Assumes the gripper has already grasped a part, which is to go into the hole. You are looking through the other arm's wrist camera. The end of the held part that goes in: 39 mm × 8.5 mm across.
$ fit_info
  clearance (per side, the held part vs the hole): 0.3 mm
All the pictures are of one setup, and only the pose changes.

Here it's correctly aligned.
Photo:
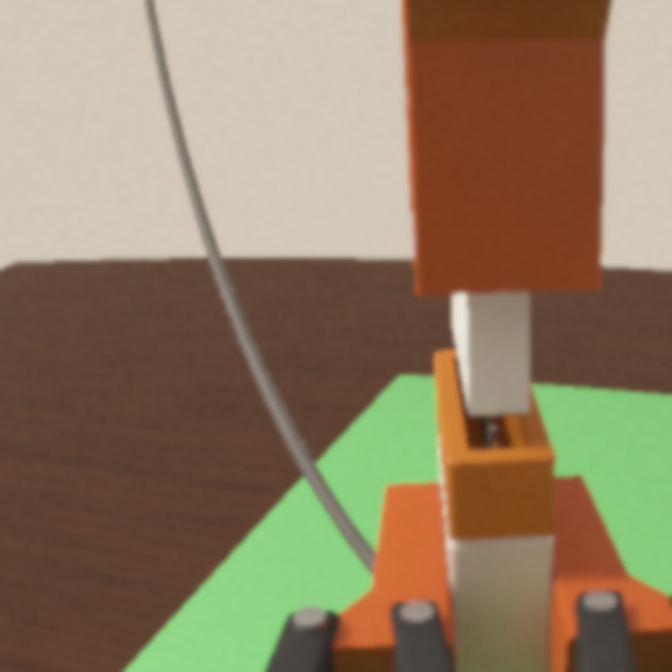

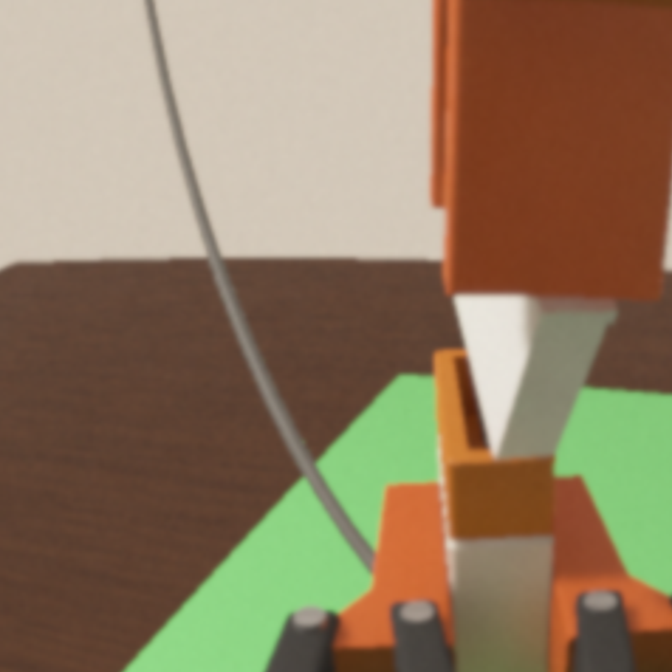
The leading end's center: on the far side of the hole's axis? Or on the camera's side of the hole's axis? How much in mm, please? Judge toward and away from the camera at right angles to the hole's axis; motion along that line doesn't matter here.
camera's side, 12 mm

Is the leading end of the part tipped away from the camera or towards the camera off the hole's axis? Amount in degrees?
away, 29.6°

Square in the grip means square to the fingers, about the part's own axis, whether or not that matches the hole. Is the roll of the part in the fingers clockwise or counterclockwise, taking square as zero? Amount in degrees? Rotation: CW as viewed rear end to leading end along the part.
counterclockwise, 11.3°
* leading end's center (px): (495, 347)
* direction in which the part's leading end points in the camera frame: [-0.12, 0.54, 0.83]
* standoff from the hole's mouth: 13 mm

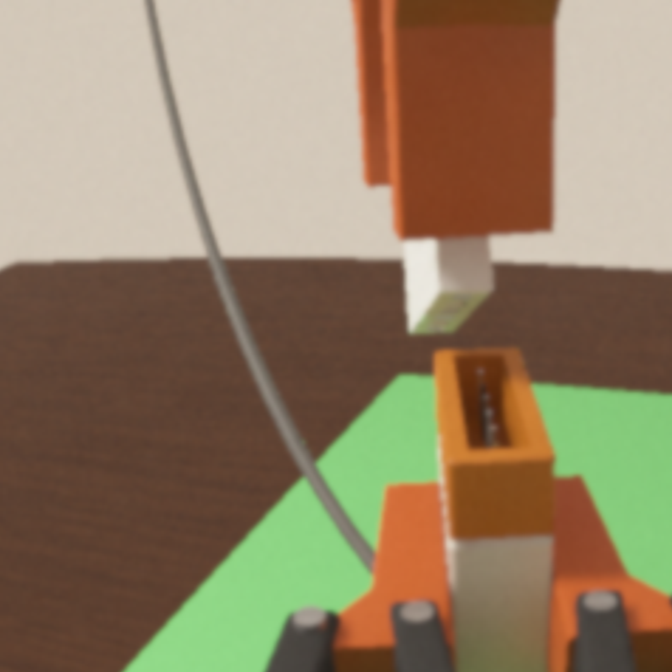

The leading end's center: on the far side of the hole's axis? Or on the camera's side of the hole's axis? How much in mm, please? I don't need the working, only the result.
far side, 15 mm

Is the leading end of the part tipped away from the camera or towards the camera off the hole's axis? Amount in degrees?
towards, 27.5°

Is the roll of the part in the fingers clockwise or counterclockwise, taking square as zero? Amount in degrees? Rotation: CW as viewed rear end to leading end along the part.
clockwise, 0.7°
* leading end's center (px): (447, 314)
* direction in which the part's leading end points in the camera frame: [0.06, 1.00, 0.00]
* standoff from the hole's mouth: 9 mm

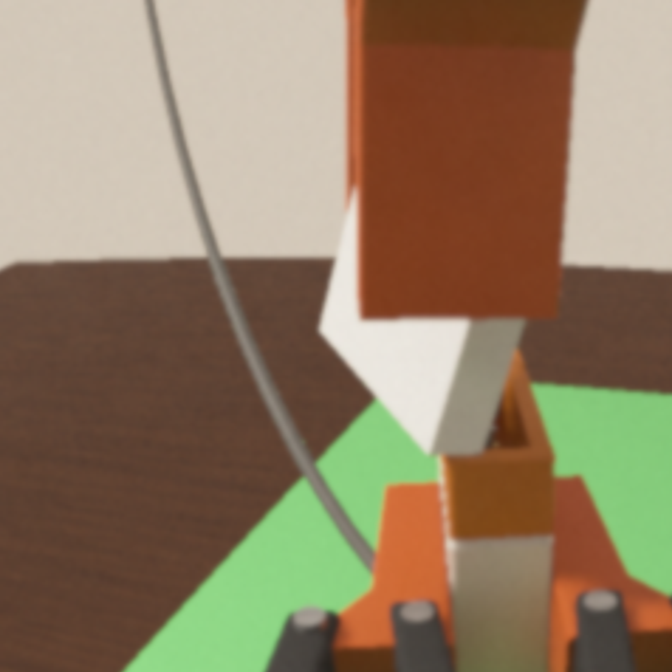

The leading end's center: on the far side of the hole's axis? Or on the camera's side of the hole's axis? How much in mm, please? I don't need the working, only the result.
camera's side, 10 mm

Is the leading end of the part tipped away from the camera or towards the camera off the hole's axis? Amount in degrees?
away, 2.2°

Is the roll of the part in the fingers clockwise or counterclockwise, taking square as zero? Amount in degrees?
counterclockwise, 22.7°
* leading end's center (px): (393, 387)
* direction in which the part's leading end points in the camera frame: [-0.26, 0.84, 0.48]
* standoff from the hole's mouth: 6 mm

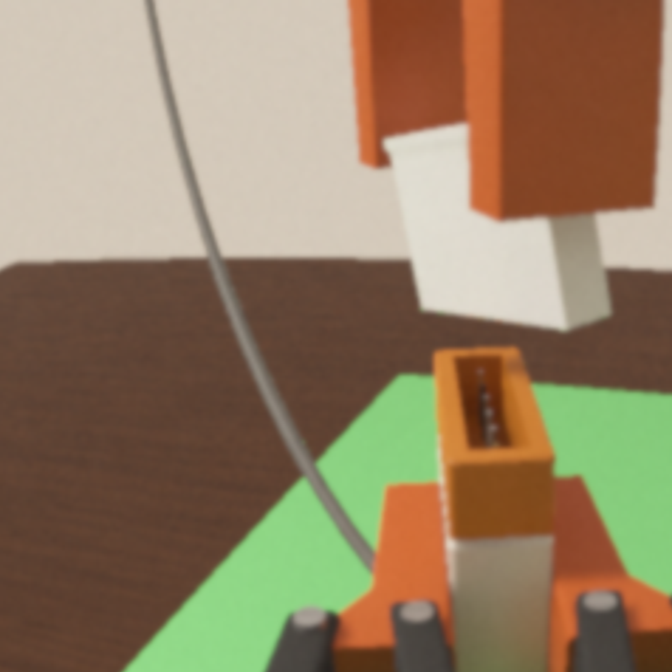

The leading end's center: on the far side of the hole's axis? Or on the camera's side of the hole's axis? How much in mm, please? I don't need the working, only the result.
far side, 1 mm

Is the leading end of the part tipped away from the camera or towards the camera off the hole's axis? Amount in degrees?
towards, 5.0°

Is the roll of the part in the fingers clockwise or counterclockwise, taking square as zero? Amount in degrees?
counterclockwise, 12.2°
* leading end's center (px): (508, 312)
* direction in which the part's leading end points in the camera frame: [0.19, 0.91, 0.36]
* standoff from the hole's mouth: 14 mm

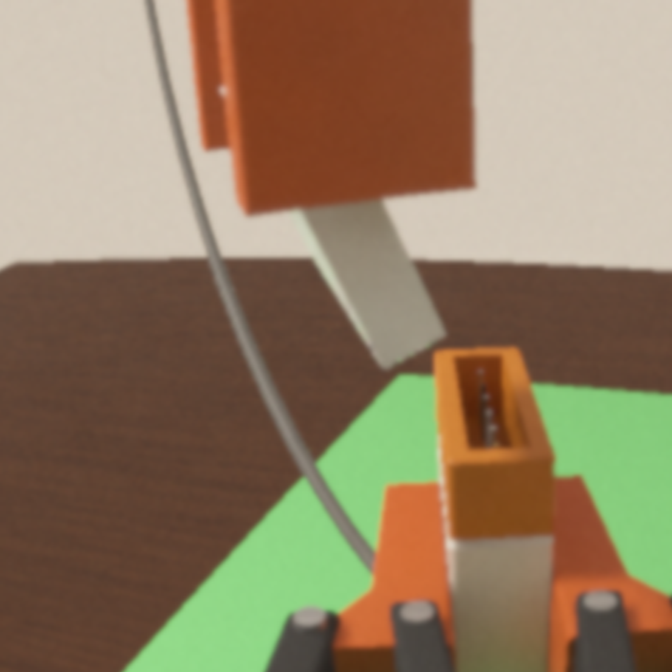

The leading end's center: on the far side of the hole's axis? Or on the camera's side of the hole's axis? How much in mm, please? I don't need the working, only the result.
camera's side, 17 mm

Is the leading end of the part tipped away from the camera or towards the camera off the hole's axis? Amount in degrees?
away, 15.2°

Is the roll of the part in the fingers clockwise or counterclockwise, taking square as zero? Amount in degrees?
clockwise, 1.4°
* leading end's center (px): (371, 291)
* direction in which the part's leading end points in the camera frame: [0.37, 0.68, 0.63]
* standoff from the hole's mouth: 23 mm

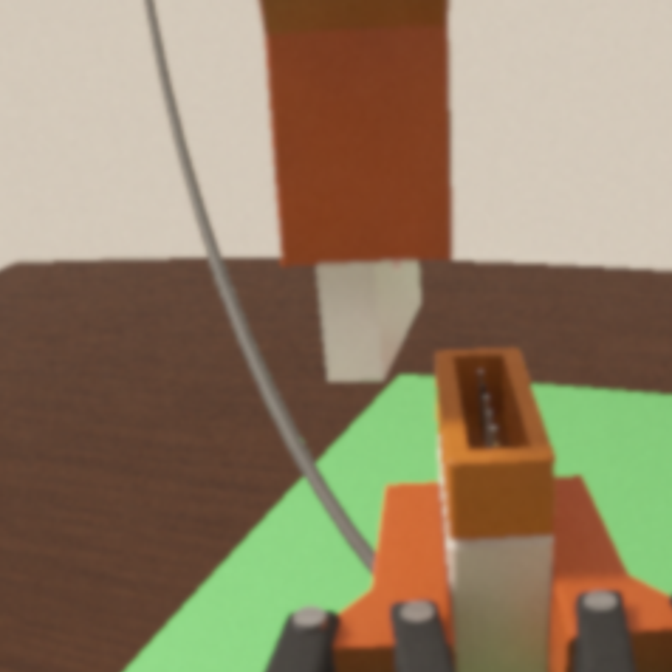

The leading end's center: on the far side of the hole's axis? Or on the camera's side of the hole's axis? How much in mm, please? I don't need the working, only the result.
far side, 10 mm

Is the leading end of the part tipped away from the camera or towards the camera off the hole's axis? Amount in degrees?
0.0°

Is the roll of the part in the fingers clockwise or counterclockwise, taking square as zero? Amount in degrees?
clockwise, 9.7°
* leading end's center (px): (379, 339)
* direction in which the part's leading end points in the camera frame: [0.06, 0.89, 0.46]
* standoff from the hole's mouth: 7 mm
